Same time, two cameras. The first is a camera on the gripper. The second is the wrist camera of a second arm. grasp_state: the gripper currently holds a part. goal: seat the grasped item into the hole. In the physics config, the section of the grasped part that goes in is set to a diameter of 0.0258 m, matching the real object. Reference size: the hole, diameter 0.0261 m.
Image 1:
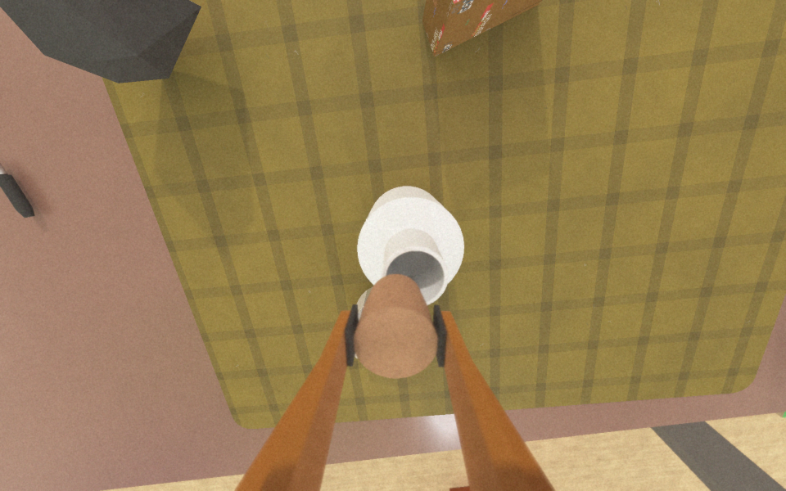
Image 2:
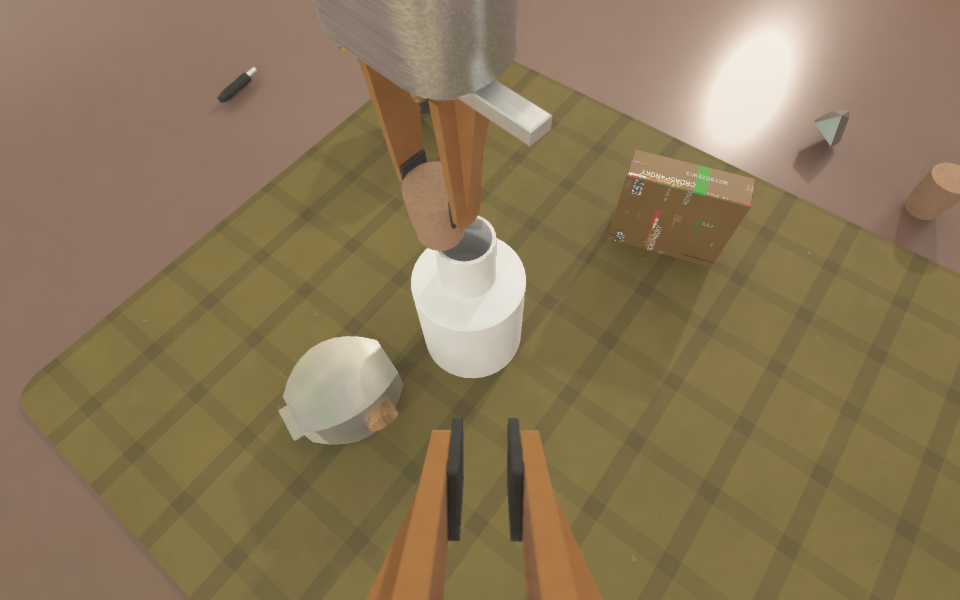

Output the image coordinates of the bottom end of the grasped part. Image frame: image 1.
(395,297)

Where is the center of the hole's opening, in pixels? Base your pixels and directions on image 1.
(414,278)

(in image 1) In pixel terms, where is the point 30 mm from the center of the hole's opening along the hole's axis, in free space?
(420,315)

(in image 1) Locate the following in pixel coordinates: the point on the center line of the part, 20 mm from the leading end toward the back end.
(395,324)

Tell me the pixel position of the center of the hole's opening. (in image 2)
(464,238)

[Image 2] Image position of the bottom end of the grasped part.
(440,231)

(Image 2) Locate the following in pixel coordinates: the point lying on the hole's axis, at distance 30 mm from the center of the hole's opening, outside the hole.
(461,196)

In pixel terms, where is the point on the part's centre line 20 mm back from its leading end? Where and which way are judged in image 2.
(436,203)

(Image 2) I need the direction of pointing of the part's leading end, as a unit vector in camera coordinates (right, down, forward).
[0.02, 0.48, 0.88]

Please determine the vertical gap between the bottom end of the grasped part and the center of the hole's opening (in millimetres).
5

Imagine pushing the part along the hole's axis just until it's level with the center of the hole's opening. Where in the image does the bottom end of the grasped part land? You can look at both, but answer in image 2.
(441,236)

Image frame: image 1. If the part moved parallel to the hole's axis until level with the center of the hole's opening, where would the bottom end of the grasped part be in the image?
(395,292)

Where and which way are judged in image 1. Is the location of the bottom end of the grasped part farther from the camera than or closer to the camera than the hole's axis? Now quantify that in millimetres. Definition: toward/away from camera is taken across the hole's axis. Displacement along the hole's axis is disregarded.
6 mm farther
